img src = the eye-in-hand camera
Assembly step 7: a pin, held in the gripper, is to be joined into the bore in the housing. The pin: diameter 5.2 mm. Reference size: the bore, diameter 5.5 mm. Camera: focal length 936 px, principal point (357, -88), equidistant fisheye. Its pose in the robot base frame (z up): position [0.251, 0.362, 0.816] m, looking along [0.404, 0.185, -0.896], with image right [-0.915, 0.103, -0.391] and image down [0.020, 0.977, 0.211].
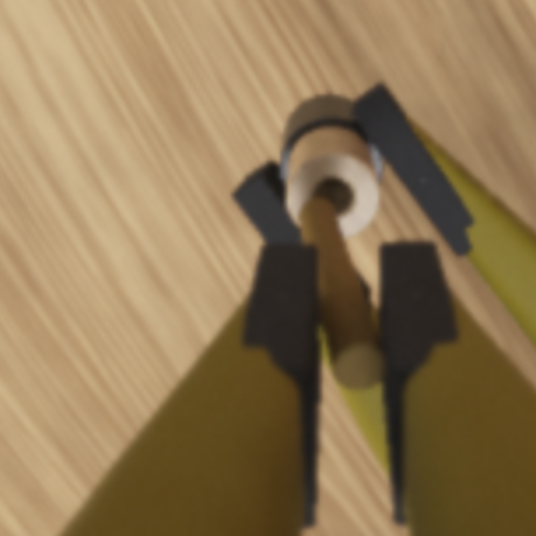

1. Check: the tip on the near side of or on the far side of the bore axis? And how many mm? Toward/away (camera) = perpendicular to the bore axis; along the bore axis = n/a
Far side, 2.1 mm
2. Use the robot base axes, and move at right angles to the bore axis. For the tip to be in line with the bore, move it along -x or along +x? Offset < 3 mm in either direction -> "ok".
ok
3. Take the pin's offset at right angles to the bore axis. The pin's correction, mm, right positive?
2.5 mm
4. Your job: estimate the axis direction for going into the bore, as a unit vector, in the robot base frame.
[0.45, 0.17, -0.88]
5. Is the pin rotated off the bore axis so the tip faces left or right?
Left
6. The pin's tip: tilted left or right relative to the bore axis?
Left
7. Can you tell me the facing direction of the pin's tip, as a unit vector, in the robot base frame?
[0.52, 0.17, -0.84]
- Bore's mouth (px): (333, 197)
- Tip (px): (316, 215)
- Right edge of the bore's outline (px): (354, 196)
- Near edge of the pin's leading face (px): (315, 197)
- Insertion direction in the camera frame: [-0.05, -0.01, 1.00]
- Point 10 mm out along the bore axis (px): (336, 221)
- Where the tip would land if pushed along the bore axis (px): (316, 212)
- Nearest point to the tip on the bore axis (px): (334, 199)
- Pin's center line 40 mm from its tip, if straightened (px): (320, 345)
